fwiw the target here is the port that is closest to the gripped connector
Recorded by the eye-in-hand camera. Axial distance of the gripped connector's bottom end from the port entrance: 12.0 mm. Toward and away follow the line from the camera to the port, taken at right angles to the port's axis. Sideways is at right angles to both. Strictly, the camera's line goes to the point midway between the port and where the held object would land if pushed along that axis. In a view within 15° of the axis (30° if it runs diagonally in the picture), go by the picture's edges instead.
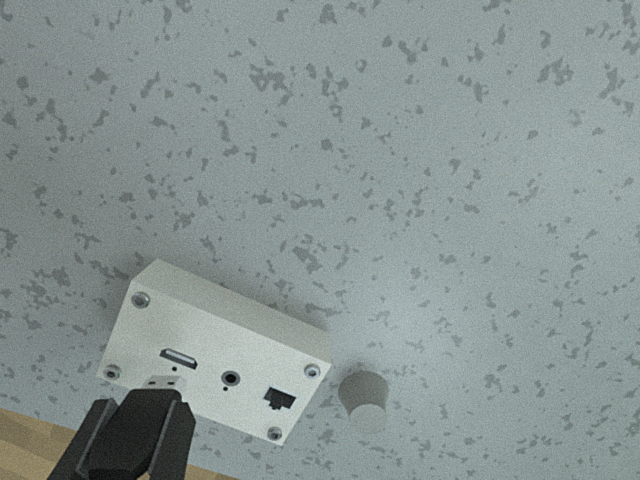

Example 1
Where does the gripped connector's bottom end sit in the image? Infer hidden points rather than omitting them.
(166, 380)
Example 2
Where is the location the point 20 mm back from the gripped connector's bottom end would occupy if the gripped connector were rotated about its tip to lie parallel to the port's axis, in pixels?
(139, 427)
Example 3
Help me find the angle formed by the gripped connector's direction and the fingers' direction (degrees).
23
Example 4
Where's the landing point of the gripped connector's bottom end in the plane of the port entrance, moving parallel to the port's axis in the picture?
(179, 358)
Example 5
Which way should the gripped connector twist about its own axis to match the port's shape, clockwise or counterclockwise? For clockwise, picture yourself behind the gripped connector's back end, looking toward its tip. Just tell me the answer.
clockwise
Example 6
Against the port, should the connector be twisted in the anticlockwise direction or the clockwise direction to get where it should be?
clockwise
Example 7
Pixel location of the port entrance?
(179, 358)
